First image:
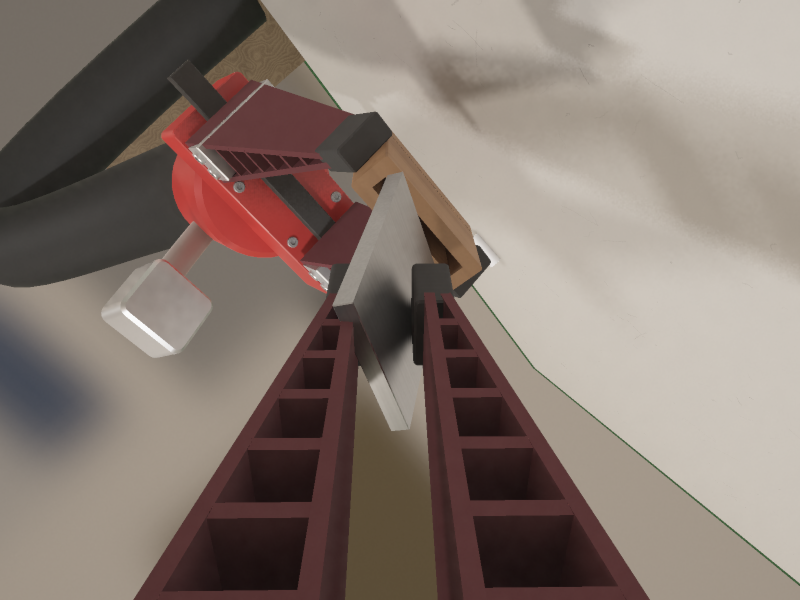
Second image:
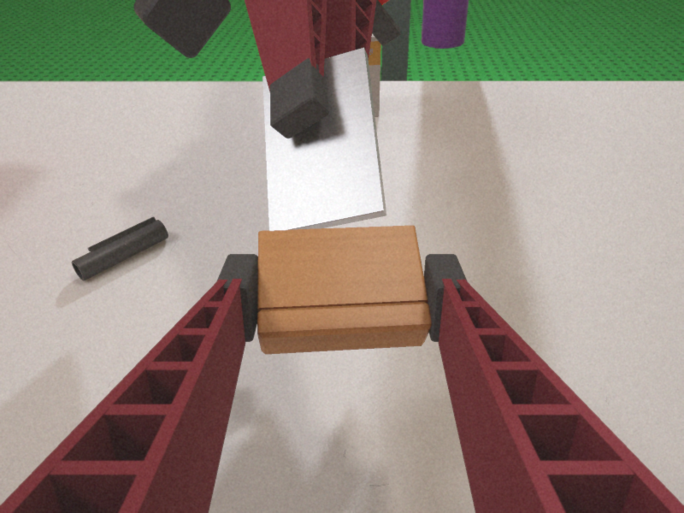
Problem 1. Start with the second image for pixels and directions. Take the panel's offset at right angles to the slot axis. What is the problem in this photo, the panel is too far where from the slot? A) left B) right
A

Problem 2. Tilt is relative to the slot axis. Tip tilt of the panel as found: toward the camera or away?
As found, the tip is tilted 13° away from the camera.
